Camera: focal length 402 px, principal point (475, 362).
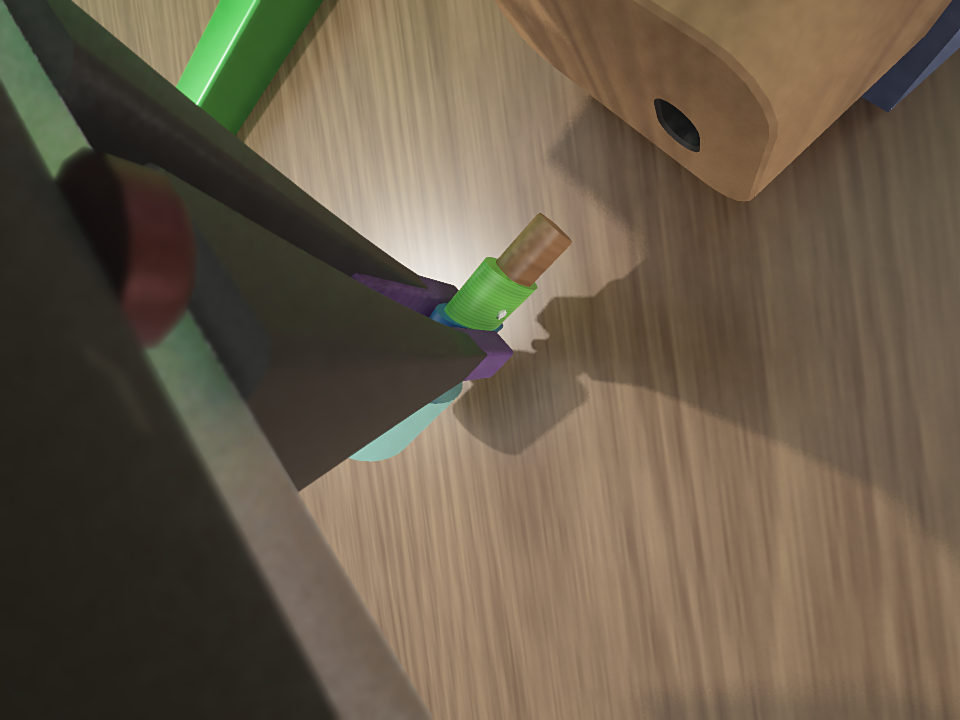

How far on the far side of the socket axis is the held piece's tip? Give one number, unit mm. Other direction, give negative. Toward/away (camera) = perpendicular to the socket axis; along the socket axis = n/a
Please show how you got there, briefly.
Tip at (556, 227), socket at (677, 126)
Gap along the axis ≈ 20.2 mm
Pushed straight in, it lands at (653, 112)
Its miss has a component of 5.4 px away from the camera
Scale that way ≈ 2.05 px/mm
Offset = 5.4 / 2.05 = 2.6 mm
Answer: 2.6

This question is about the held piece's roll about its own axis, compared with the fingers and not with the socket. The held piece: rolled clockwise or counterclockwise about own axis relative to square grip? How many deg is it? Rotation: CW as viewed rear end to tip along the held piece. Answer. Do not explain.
Counterclockwise, 5 degrees

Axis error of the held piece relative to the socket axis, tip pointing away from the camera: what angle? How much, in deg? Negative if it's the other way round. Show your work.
Tip at (556, 227)
20 mm back along its center line: (478, 312)
If it were straight, that would be at (481, 316)
The difference has a component of 0.6 px away from the camera
At about 1.75 px/mm, that's 0.6 / 1.75 = 0.3 mm
Its rear end leans asin(0.3 / 20) = 1° that way, so its tip points toward the camera
Answer: -1

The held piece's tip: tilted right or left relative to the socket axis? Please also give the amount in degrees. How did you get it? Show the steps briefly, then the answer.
Tip at (556, 227)
20 mm back along its center line: (478, 312)
If it were straight, that would be at (481, 316)
The difference has a component of 5.0 px left
At about 5.43 px/mm, that's 5.0 / 5.43 = 0.9 mm
Its rear end leans asin(0.9 / 20) = 3° that way, so its tip points right
Answer: Right, 3 degrees

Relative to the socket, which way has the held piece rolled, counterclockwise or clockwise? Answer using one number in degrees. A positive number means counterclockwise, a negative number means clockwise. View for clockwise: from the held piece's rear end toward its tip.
5

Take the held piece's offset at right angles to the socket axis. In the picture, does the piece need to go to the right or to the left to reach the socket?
It needs to go to the right.

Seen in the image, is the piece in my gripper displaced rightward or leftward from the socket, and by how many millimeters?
Leftward, 3.8 mm

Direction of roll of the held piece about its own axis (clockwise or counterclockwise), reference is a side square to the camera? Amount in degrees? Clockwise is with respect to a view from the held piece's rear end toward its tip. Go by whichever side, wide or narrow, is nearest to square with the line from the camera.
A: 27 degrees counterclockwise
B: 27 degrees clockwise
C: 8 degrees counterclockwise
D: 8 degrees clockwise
A

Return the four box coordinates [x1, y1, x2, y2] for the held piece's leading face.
[540, 212, 572, 241]

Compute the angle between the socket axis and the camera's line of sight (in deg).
77 degrees

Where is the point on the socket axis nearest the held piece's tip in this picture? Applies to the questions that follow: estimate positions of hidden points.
(573, 243)
